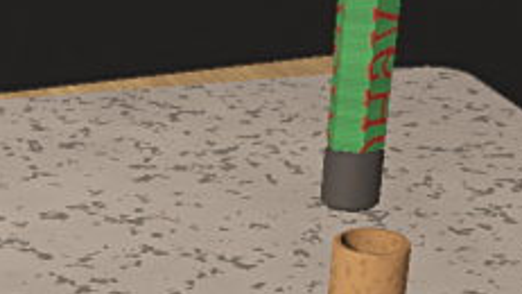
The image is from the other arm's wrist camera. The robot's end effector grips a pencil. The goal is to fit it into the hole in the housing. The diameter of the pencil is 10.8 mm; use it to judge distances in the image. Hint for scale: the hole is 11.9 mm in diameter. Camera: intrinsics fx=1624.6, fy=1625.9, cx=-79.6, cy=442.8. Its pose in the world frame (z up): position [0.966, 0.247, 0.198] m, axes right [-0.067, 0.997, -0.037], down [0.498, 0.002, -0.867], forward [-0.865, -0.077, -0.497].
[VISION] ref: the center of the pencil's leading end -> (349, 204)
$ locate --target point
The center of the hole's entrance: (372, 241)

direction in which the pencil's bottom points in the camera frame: [0.02, 0.90, 0.44]
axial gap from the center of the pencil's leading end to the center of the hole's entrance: 7.8 mm
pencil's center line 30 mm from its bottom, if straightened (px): (365, 46)
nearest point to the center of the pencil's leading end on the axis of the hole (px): (376, 202)
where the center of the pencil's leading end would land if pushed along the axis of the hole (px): (345, 243)
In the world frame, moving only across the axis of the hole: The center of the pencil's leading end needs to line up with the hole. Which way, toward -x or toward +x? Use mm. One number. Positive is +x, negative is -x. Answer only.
-1.1
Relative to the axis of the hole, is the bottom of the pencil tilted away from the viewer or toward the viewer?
toward
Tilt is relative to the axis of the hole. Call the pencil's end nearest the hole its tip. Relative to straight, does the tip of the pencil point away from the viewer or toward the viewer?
toward
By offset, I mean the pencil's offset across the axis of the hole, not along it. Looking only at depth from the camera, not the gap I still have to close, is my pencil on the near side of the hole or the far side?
It's on the near side.
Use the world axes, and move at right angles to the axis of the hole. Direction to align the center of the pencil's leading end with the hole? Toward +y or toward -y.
+y
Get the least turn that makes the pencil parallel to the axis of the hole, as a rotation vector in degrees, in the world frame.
[1, 4, 0]
